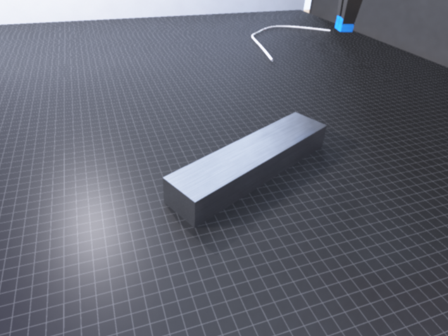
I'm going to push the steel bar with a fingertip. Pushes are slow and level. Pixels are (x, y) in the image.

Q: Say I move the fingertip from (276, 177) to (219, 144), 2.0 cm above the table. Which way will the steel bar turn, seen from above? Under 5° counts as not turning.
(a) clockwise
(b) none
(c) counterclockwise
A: a
